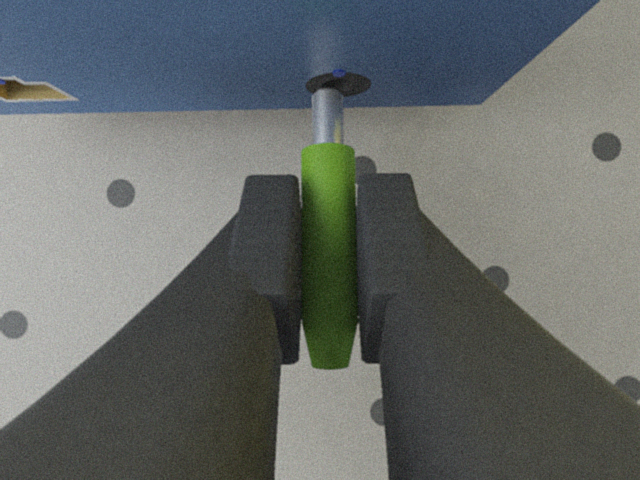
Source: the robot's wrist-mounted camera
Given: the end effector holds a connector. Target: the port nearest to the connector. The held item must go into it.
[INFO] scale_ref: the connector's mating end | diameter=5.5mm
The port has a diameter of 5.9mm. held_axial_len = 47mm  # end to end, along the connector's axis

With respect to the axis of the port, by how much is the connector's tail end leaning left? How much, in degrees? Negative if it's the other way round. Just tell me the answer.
0

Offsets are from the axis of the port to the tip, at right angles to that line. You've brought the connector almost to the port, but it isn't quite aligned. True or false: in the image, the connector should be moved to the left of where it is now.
False

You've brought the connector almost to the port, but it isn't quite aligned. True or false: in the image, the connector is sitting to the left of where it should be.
True

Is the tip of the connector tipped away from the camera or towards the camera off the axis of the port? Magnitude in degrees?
away, 8 degrees

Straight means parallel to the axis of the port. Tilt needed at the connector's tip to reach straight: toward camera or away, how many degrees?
Toward, 8°

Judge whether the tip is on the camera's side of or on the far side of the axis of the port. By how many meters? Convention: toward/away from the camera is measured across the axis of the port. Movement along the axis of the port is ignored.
far side, 0.0021 m

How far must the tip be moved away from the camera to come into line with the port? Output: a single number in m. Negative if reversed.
-0.0021

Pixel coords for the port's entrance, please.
x=338, y=85

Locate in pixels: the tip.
x=327, y=92

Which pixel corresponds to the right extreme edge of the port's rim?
x=355, y=85

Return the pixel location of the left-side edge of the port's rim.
x=321, y=86

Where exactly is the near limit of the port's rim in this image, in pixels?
x=338, y=78

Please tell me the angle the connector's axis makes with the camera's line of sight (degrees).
62 degrees

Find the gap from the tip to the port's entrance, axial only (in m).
0.0004 m

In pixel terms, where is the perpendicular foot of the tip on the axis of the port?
x=338, y=88

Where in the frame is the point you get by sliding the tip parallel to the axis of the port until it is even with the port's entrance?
x=327, y=90

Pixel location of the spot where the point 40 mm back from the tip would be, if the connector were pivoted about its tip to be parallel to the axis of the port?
x=331, y=317
